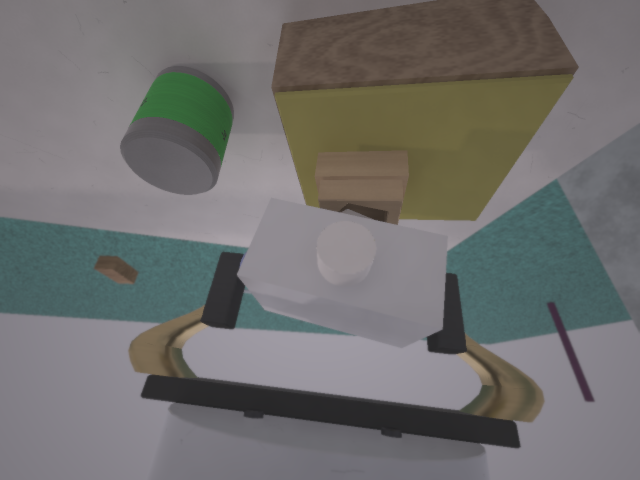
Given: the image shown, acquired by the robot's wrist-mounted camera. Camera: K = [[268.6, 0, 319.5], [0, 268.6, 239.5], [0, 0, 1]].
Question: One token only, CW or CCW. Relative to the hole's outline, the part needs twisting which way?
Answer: CCW
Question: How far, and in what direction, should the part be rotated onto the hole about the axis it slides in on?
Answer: 7 degrees counterclockwise
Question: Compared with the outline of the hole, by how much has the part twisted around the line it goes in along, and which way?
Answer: Clockwise, 7°.
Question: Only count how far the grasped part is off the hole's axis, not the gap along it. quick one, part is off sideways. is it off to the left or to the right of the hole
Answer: to the left
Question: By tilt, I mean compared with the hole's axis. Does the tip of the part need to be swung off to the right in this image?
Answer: No.
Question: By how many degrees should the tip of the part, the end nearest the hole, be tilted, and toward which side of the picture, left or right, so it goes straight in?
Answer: 9° to the left
